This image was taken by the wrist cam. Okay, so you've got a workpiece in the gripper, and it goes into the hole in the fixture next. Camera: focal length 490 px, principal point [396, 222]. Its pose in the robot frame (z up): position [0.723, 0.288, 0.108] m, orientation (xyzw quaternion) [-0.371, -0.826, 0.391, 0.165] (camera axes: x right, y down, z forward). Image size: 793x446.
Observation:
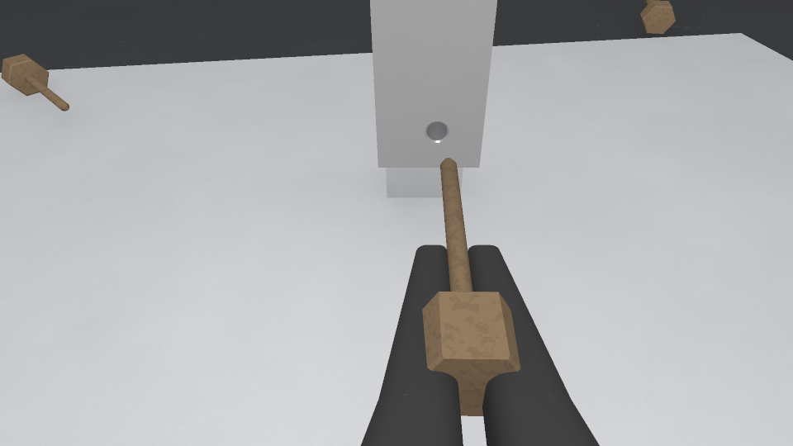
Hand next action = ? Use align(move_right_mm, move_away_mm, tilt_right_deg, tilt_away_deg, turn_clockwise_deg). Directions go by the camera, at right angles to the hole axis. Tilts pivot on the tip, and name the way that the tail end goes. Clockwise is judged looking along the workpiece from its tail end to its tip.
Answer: align(-2.1, -5.6, 0, 0, 0)

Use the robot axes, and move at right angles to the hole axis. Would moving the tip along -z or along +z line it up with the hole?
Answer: +z

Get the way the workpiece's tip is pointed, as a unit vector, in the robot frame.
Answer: [-0.76, -0.65, 0.00]

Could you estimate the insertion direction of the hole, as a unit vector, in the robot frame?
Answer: [-0.76, -0.65, 0.00]

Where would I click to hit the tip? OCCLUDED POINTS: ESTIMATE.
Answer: [448, 160]

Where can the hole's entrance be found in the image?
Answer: [437, 132]

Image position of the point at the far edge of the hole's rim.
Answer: [437, 141]

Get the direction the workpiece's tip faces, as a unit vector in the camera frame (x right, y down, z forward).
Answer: [0.02, -0.64, 0.77]

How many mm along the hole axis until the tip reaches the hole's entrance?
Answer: 4.9 mm

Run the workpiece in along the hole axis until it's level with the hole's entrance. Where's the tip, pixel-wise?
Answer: [446, 150]
